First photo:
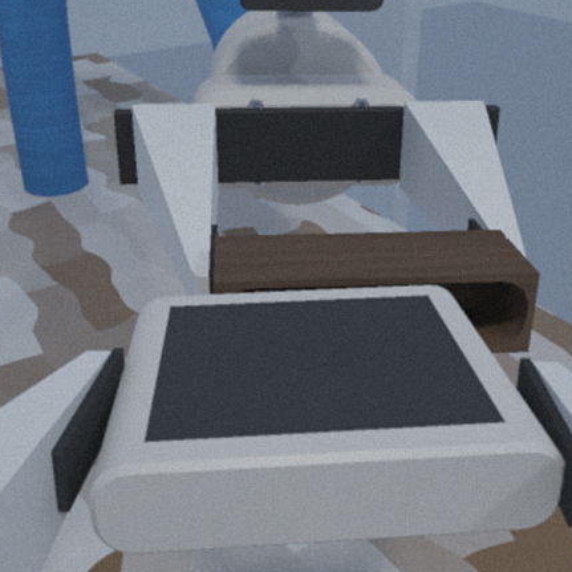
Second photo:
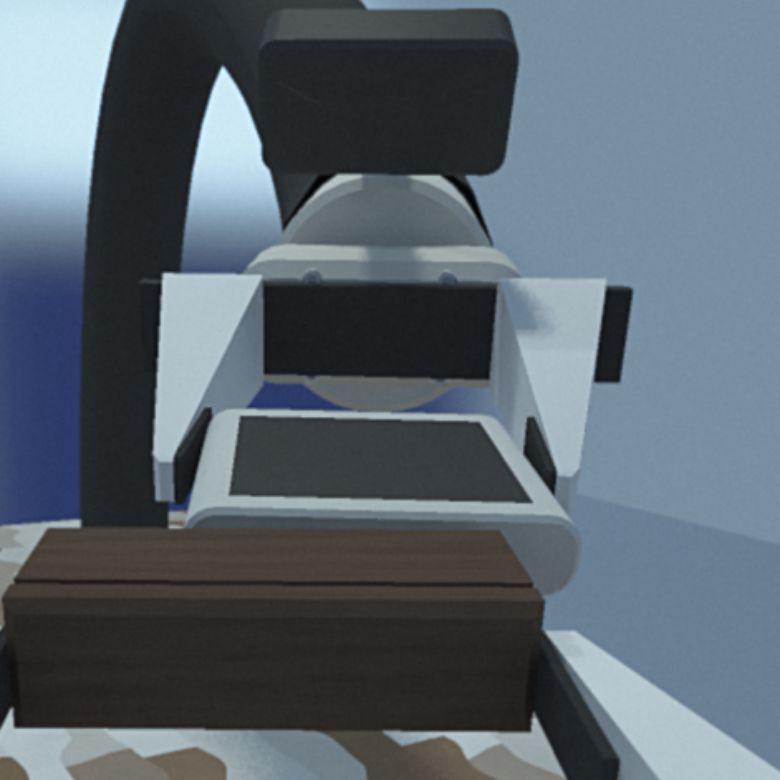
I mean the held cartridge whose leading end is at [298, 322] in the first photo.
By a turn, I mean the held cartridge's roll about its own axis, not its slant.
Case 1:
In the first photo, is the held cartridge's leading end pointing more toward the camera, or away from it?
away

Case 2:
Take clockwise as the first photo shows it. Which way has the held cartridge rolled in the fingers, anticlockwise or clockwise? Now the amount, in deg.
2° anticlockwise

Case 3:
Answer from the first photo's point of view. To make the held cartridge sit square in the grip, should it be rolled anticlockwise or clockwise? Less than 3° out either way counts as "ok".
ok

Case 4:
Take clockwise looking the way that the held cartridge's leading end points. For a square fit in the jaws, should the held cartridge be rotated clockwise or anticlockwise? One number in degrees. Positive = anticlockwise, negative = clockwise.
-2
